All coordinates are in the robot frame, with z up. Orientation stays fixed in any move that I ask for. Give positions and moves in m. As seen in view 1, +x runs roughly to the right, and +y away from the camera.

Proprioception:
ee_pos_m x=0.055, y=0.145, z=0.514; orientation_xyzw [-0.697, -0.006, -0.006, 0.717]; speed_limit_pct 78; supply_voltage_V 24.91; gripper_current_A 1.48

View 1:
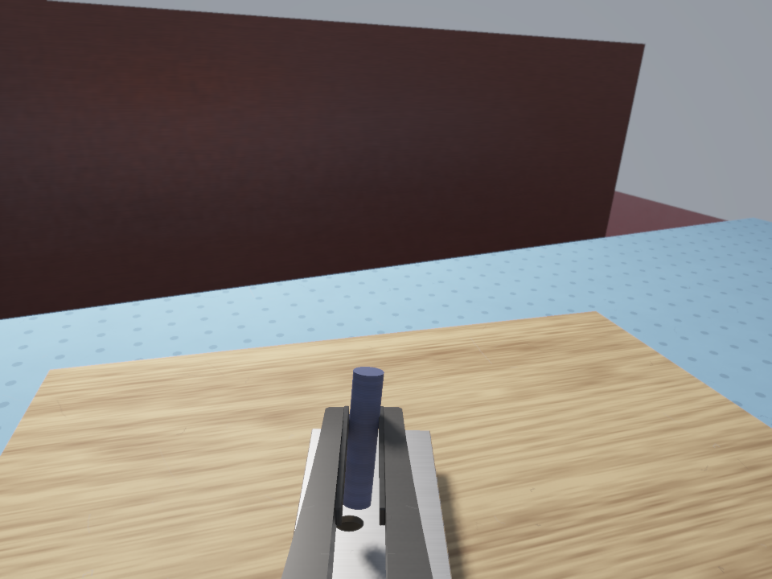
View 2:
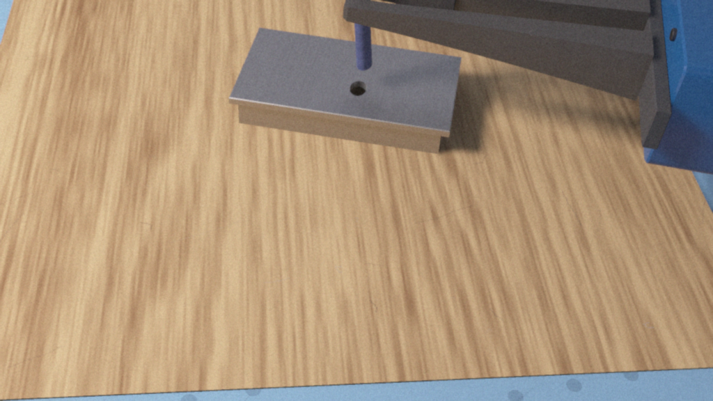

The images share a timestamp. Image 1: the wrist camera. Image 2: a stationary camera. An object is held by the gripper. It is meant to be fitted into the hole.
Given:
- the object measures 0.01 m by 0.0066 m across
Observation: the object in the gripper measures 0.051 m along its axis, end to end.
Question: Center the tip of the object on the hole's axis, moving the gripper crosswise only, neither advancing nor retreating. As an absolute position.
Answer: x=0.052, y=0.147, z=0.514

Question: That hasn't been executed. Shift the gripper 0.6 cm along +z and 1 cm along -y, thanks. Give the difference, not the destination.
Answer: x=0.000, y=-0.010, z=0.006
